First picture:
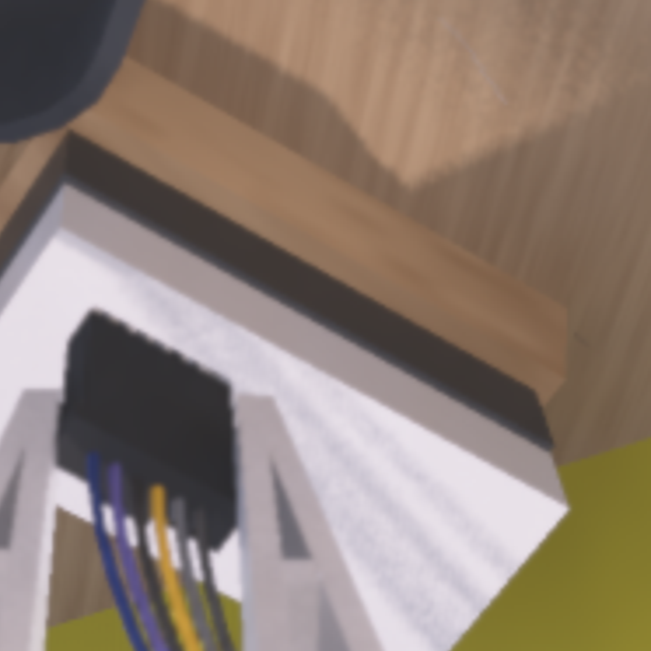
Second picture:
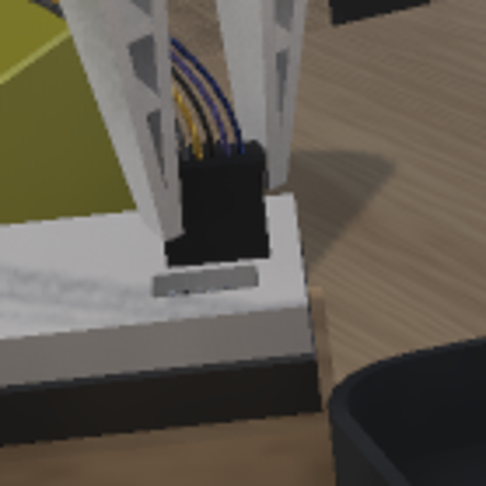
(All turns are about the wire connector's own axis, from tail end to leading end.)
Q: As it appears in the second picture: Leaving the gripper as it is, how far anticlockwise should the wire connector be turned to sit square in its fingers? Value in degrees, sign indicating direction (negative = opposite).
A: 30.7
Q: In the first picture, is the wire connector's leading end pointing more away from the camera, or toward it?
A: Away
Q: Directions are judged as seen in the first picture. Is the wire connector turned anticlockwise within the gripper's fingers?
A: No
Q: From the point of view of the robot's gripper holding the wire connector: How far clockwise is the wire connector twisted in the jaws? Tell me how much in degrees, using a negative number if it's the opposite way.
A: 30.7
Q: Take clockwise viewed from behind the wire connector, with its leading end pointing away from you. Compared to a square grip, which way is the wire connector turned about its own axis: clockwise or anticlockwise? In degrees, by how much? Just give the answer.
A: Clockwise, 30.7°
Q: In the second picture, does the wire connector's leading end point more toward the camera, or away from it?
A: Away
